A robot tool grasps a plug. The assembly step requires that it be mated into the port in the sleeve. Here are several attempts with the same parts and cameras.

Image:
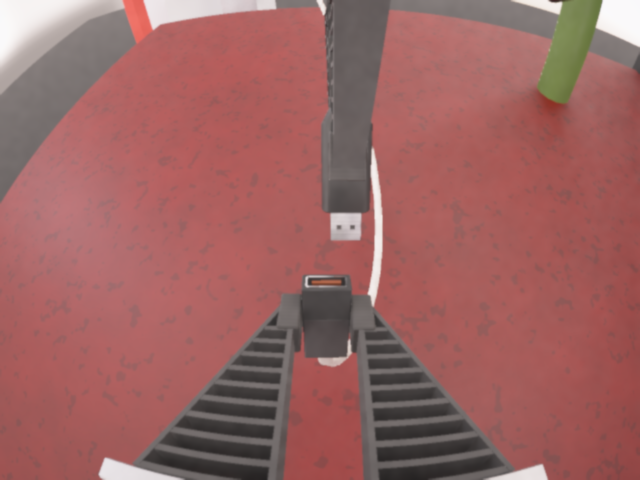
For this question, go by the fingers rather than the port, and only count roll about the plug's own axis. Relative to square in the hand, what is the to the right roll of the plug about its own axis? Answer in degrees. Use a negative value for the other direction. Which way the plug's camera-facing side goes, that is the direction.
-2

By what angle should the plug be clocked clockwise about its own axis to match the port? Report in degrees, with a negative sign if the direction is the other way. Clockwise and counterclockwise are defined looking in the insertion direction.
-2

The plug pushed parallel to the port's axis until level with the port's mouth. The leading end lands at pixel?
(345, 238)

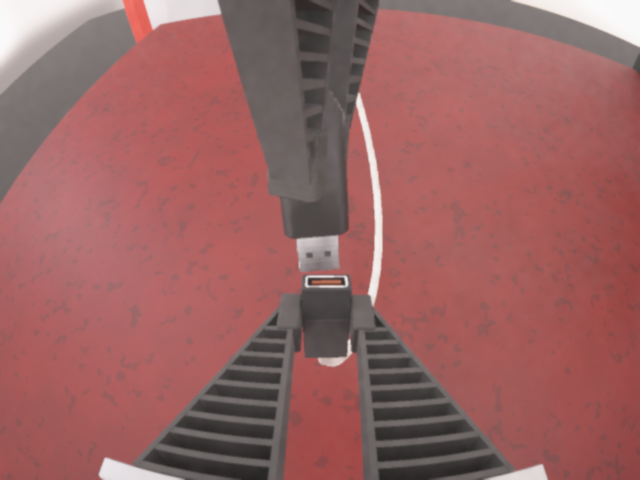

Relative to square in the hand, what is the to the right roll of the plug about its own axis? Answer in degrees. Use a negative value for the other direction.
+23

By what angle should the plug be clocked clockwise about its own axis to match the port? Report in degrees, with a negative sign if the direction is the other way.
+2

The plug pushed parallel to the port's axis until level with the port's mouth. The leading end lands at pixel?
(319, 289)

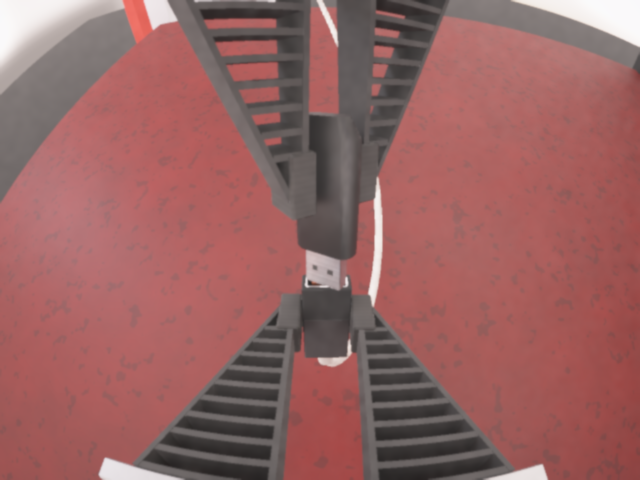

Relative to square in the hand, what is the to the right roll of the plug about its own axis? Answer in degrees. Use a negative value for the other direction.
+27

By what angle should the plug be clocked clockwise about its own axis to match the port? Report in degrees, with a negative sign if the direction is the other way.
-32

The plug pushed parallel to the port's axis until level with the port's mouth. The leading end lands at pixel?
(326, 287)

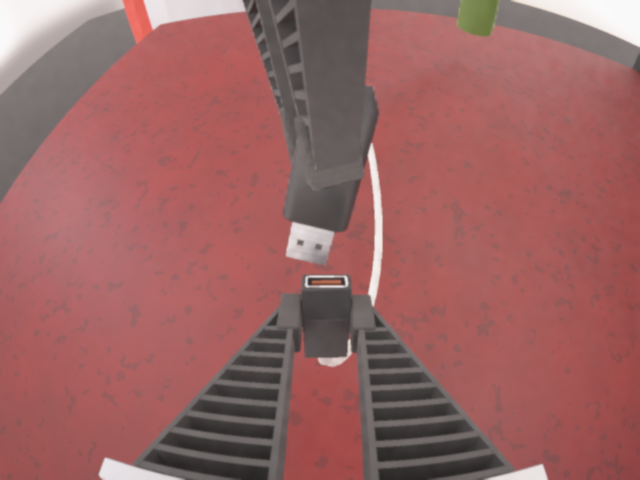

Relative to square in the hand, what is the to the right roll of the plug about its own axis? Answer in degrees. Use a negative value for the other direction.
-21

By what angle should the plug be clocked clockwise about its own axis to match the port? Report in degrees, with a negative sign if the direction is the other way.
-6

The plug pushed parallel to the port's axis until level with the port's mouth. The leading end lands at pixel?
(307, 291)

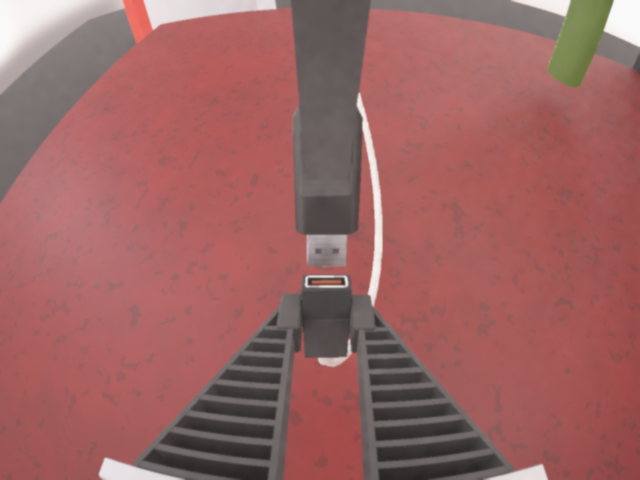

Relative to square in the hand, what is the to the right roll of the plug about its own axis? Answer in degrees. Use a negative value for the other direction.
0

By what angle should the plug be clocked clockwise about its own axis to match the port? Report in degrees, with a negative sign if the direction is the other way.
0

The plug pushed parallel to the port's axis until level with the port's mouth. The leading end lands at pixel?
(326, 281)

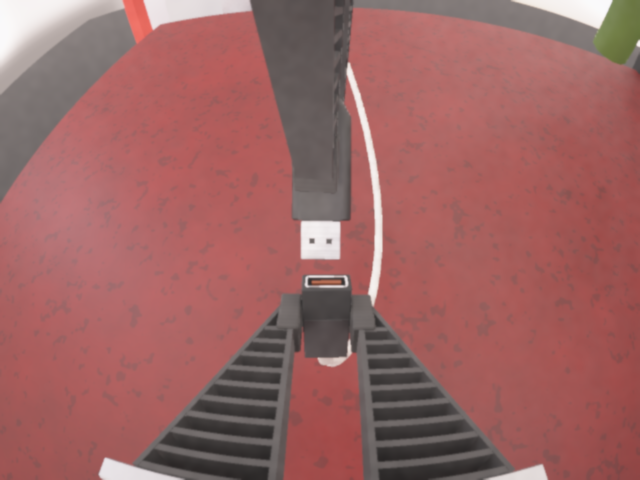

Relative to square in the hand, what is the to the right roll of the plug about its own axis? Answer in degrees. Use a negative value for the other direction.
+5

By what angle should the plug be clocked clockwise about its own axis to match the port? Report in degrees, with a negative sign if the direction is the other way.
-4

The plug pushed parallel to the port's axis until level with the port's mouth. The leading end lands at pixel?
(320, 279)

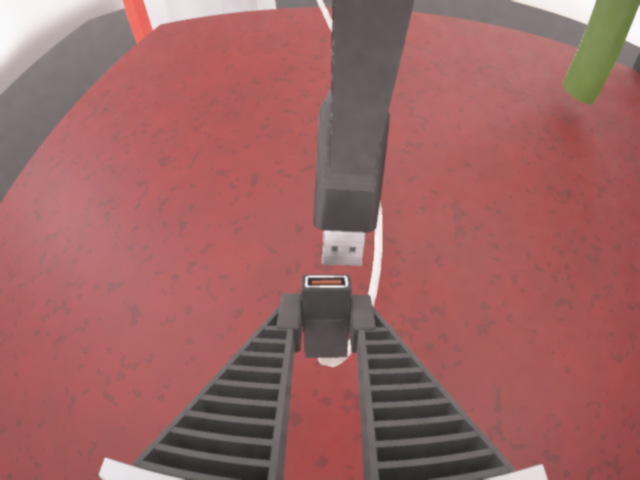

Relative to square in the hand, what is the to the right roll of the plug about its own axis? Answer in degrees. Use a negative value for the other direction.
+2

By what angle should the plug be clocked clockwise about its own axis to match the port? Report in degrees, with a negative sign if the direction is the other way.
0

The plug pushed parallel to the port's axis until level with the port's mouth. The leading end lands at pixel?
(340, 285)

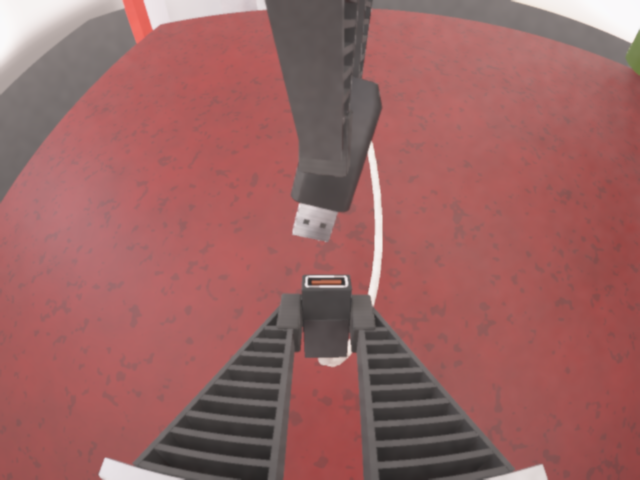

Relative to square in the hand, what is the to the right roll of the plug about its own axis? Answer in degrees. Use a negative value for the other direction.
+10

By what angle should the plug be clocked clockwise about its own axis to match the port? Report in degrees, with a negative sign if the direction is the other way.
-1

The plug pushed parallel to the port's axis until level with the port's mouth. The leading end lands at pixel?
(311, 270)
